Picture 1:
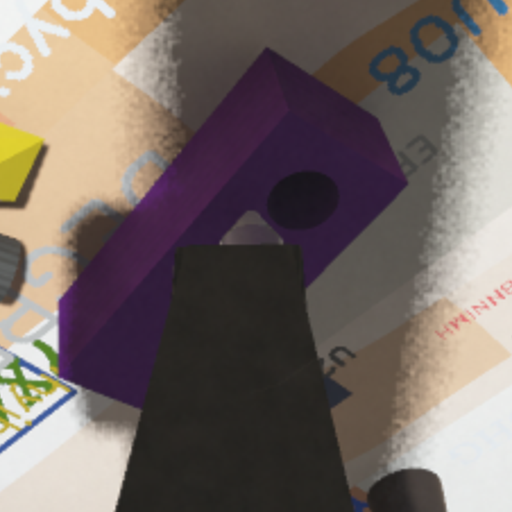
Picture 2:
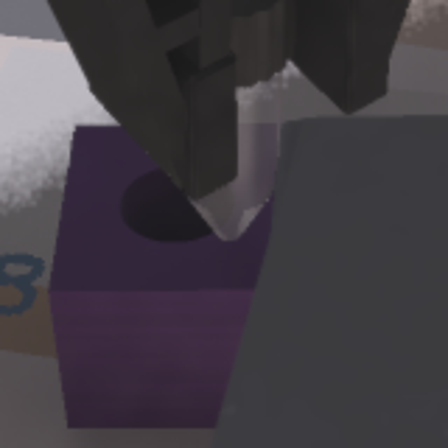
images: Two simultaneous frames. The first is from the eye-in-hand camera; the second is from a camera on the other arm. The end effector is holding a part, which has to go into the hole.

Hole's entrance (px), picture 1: [303, 201]
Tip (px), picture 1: [251, 216]
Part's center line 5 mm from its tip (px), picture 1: [251, 234]
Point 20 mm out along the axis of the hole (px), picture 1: [327, 277]
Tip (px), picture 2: [229, 231]
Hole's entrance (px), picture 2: [177, 203]
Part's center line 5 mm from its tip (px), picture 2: [228, 201]
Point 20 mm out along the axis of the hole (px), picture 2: [165, 60]
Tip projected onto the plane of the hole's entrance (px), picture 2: [230, 247]
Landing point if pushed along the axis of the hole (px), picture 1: [248, 208]
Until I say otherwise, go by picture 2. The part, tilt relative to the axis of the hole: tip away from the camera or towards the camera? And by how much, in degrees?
Away, 8.7°
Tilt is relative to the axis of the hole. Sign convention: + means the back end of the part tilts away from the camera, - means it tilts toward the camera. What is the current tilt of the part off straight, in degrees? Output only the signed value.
-8.7
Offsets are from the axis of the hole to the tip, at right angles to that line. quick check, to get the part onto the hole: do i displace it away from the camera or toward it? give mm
away from the camera, 7.8 mm
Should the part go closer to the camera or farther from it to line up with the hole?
Farther
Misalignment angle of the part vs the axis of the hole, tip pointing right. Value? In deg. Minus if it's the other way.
-1.8
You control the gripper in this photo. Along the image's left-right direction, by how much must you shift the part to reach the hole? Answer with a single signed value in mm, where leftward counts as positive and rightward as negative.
+5.3 mm
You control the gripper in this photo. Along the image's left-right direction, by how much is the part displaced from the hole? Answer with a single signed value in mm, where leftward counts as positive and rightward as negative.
-5.3 mm
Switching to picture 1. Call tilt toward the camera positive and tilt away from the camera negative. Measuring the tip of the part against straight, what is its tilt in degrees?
-5.0°
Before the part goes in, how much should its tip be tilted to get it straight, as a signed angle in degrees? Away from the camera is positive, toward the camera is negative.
-5.0°
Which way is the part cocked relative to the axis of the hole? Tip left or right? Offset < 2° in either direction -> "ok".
Right
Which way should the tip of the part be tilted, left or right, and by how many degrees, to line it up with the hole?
Left, 7.4 degrees
